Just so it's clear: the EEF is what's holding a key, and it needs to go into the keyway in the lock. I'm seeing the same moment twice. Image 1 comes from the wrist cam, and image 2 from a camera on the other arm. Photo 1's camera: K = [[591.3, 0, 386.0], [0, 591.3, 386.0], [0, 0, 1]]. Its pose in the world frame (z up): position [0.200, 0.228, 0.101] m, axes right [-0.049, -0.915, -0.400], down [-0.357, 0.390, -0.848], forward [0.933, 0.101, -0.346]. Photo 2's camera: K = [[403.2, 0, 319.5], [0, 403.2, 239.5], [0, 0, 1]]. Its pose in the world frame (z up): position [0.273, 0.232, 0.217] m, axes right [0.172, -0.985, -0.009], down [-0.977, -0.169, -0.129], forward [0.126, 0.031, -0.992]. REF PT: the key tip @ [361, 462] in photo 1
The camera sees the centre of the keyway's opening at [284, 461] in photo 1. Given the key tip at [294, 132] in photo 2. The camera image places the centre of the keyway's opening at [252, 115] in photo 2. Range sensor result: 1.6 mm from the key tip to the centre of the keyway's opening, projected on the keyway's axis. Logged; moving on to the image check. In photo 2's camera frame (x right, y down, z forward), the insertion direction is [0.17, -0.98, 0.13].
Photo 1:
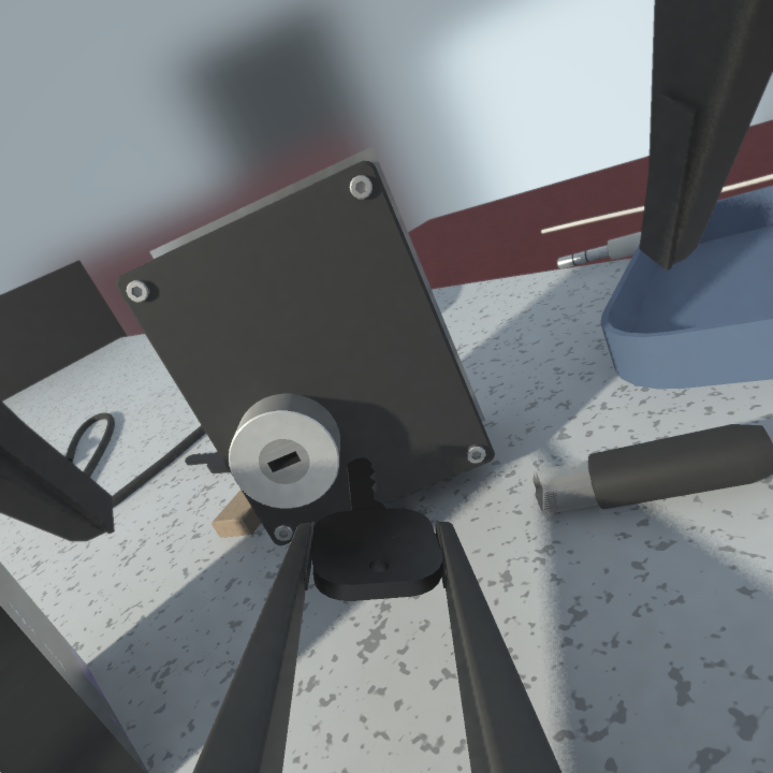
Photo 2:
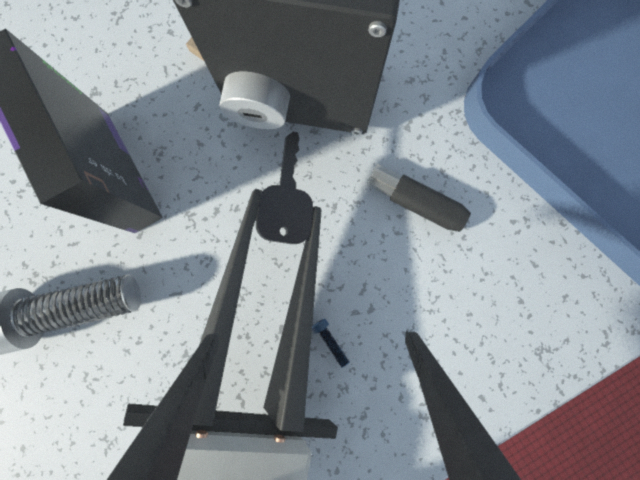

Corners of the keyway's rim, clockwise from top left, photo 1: [267, 462], [295, 450], [301, 460], [272, 472]
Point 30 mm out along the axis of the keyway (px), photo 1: [269, 523]
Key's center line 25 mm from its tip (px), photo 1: [369, 510]
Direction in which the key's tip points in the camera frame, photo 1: [-0.11, -0.34, 0.94]
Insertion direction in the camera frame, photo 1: [-0.05, -0.36, 0.93]
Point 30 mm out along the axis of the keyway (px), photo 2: [239, 176]
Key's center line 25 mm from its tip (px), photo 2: [288, 182]
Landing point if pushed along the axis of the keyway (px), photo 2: [295, 129]
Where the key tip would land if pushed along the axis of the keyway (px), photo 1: [361, 459]
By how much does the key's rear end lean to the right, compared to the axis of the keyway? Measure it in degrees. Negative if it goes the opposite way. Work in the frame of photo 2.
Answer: 4
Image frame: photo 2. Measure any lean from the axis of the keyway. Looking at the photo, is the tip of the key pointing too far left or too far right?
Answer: It's pointing too far left.
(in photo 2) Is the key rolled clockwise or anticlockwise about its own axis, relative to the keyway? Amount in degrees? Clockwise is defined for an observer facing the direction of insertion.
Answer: 24° clockwise
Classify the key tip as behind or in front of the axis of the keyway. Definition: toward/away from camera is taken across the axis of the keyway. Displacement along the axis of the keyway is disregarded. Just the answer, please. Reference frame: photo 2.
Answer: Behind
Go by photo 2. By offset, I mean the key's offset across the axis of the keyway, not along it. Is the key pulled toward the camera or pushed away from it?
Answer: pushed
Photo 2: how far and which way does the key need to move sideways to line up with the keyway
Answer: 21 mm left
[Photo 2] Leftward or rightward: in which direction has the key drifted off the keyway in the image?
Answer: Rightward
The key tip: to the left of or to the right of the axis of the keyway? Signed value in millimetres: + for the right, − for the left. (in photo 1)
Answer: 21
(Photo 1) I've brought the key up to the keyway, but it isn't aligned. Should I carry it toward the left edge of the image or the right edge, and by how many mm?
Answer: The left edge, 21 mm
